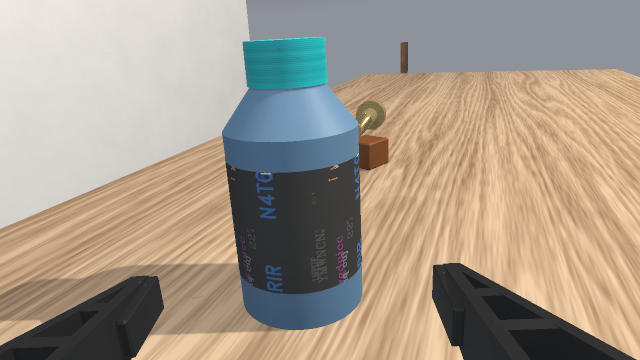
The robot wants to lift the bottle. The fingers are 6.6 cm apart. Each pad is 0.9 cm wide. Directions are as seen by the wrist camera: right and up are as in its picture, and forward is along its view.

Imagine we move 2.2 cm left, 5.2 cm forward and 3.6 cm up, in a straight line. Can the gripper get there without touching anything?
No

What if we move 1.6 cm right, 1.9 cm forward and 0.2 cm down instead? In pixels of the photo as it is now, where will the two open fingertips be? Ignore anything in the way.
(240, 281) and (470, 272)

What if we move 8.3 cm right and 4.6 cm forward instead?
(446, 258) and (637, 250)
